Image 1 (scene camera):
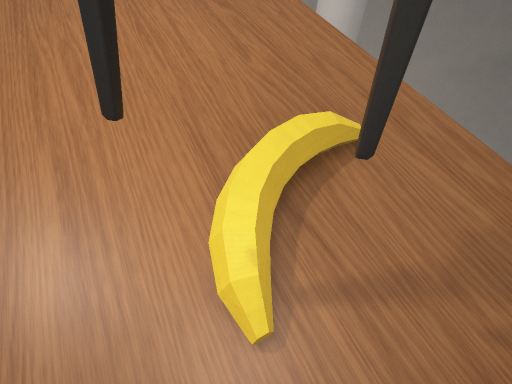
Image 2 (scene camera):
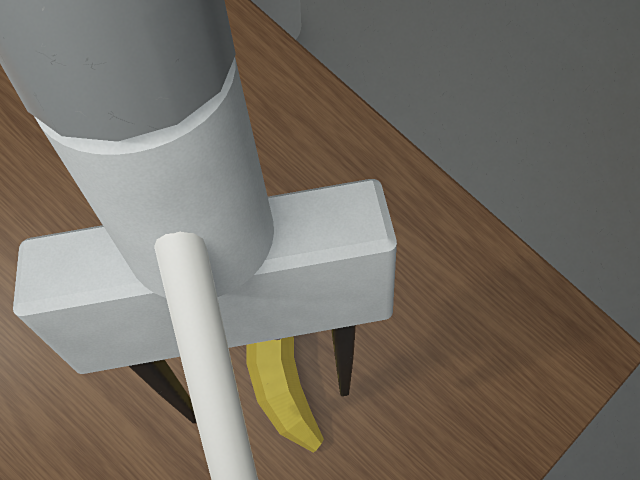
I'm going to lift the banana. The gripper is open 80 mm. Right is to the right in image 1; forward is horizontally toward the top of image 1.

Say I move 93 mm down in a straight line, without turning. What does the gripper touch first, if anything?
The table
